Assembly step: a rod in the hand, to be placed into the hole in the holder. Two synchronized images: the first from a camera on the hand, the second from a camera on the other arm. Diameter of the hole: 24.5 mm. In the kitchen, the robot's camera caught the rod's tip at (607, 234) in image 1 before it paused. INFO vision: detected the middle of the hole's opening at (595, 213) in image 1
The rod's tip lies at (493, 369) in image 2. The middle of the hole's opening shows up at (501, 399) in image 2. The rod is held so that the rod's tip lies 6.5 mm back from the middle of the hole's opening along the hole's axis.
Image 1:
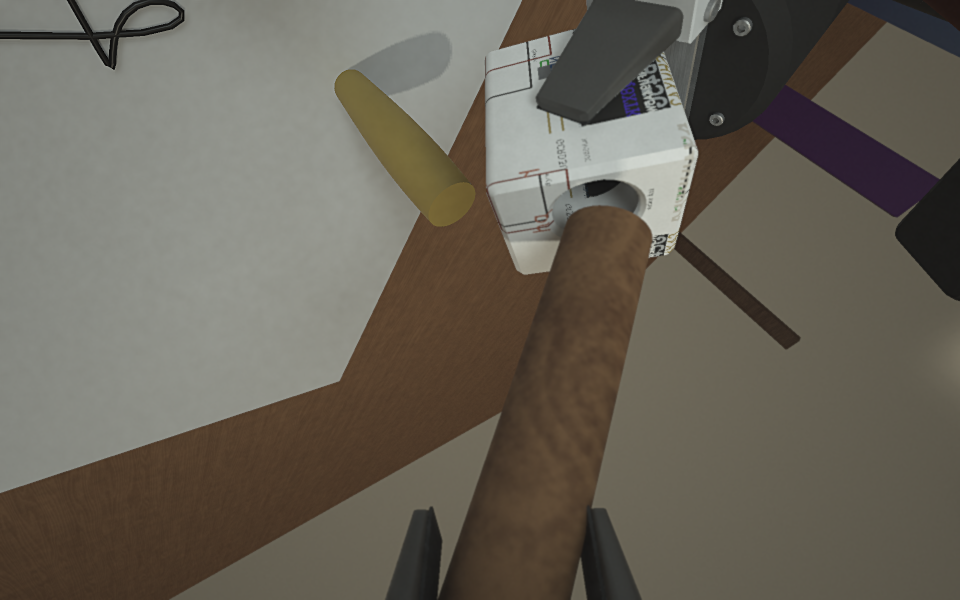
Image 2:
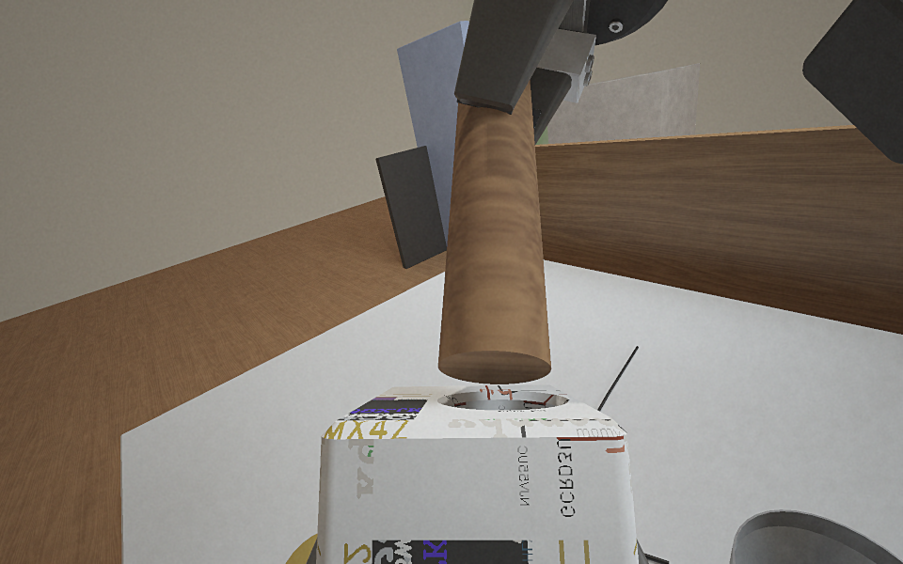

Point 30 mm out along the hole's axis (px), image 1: (610, 307)
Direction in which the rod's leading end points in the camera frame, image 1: [0.35, -0.85, 0.40]
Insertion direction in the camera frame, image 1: [-0.01, -0.89, 0.46]
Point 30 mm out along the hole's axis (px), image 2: (496, 264)
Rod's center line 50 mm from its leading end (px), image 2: (494, 194)
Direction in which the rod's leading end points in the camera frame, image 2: [-0.05, 0.86, -0.50]
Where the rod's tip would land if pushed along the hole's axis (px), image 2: (494, 400)
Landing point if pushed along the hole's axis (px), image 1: (604, 215)
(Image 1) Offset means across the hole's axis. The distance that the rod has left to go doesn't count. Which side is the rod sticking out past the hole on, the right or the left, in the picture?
right
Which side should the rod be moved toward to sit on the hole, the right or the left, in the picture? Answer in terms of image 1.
left
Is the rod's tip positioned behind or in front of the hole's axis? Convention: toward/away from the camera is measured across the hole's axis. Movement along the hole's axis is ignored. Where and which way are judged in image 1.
Behind
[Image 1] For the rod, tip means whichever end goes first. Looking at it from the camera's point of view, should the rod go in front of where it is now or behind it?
front
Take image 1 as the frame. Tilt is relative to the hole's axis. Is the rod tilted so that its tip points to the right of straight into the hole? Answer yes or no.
yes
